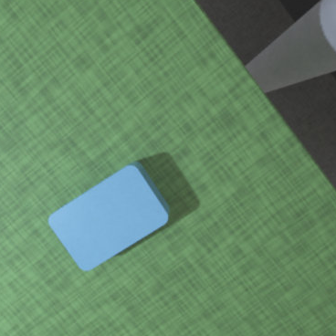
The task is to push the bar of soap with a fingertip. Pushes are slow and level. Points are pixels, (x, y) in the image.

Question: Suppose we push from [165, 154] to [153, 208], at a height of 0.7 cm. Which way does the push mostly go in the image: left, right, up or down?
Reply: down

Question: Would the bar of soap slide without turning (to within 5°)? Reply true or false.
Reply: false
